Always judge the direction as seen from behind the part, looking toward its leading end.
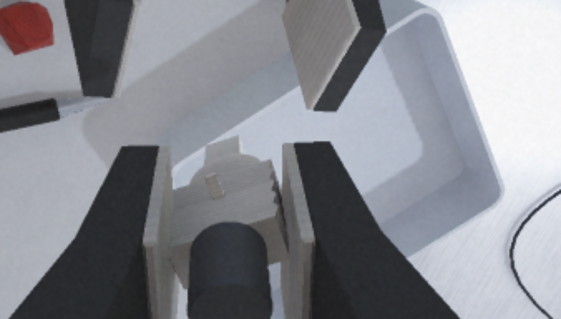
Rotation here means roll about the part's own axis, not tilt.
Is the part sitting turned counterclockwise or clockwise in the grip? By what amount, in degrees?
18 degrees counterclockwise
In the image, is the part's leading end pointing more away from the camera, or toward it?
Away
